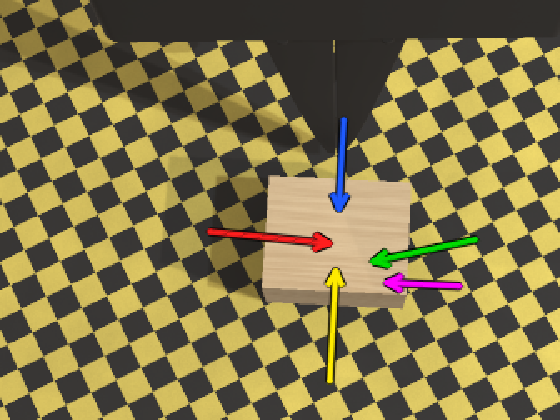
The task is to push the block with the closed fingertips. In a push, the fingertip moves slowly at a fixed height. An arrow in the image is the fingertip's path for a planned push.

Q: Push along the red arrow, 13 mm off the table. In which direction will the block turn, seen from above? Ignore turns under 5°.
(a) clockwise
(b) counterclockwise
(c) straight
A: c

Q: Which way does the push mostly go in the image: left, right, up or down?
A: right

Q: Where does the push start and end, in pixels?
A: From (209, 231) to (328, 243)
